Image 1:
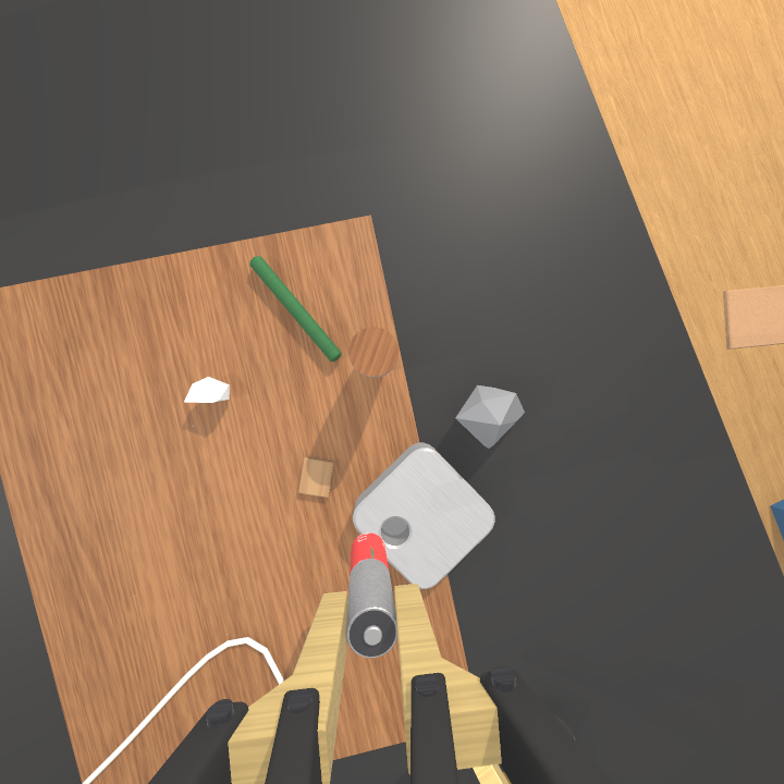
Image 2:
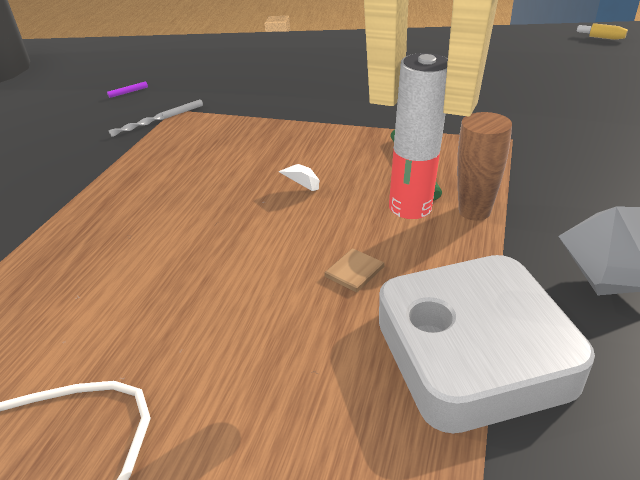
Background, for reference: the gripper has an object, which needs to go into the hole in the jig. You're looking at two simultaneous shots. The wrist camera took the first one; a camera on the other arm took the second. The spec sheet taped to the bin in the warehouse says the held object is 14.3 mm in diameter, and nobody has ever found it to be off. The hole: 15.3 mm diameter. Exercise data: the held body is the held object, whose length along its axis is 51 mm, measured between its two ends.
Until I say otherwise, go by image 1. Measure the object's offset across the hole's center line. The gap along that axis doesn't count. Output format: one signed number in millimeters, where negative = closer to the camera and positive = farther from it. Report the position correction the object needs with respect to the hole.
9.5
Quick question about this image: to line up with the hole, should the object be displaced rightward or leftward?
It should be displaced rightward.
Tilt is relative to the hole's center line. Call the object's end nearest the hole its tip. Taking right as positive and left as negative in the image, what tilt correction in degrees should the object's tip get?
3°
